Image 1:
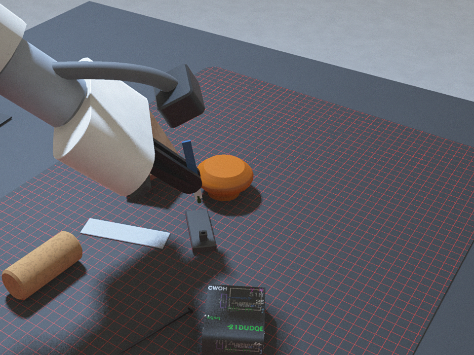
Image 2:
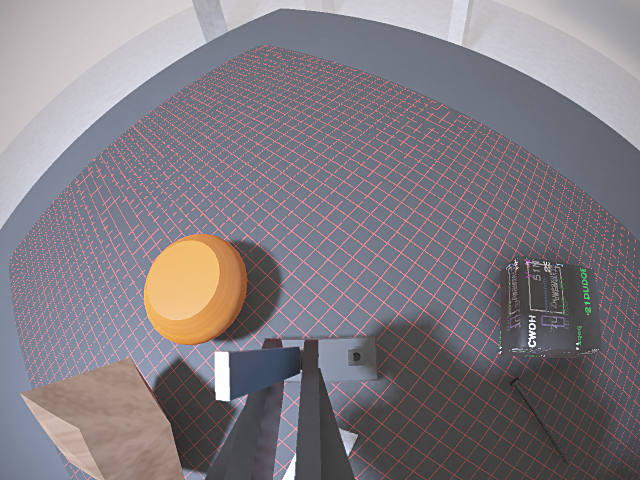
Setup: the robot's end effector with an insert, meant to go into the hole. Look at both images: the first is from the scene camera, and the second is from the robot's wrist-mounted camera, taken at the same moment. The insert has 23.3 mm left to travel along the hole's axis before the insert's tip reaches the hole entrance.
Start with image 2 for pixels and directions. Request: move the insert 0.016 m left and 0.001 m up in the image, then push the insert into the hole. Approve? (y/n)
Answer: No. That move goes the wrong way. Swing the insert's upper end 7° right and 10° up in the image, pivoting on its bottom. Move the insert 0.016 m right and 0.001 m up in the image. Then slide it straight in.
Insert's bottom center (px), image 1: (199, 202)
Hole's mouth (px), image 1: (203, 232)
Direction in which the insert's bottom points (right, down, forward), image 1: [0.16, 0.85, 0.50]
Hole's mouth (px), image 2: (356, 356)
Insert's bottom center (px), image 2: (314, 355)
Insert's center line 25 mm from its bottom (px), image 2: (293, 360)
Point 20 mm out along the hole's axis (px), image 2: (357, 351)
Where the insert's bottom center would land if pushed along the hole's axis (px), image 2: (320, 360)
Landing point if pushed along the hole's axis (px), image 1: (199, 222)
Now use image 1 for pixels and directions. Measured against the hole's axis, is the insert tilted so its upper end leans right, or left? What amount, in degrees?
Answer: 11° left
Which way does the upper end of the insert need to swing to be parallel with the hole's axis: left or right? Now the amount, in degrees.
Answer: 11° right
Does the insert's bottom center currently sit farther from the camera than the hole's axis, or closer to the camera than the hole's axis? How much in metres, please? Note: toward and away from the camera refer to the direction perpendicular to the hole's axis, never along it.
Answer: 0.015 m farther
